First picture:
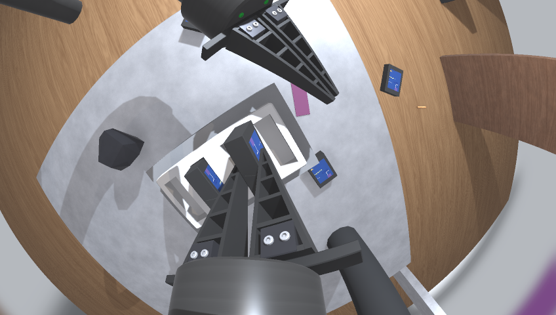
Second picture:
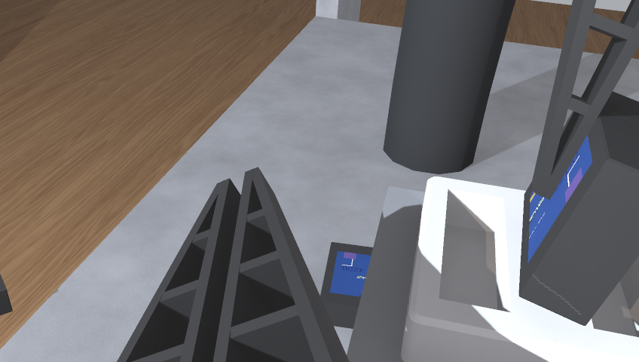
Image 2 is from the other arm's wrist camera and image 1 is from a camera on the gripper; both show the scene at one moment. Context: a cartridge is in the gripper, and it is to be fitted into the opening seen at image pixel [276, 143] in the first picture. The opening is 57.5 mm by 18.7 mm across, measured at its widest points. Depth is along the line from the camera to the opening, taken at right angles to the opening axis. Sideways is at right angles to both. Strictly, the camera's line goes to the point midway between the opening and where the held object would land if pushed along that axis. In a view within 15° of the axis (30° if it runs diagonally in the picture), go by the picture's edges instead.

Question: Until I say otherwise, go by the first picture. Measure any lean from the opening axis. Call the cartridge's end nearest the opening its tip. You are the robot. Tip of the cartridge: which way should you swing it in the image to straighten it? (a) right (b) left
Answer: b

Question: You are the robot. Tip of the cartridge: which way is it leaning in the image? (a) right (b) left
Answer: a

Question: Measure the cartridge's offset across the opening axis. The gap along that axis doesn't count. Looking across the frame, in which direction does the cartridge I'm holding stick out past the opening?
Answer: To the left.

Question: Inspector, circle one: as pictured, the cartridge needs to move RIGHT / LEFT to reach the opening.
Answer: Right

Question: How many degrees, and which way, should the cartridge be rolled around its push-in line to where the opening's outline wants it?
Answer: 6° counterclockwise.

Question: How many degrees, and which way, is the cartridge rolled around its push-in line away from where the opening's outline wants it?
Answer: 6° clockwise.

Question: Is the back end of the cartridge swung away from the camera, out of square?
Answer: Yes

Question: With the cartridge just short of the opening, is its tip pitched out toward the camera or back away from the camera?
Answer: Out toward the camera
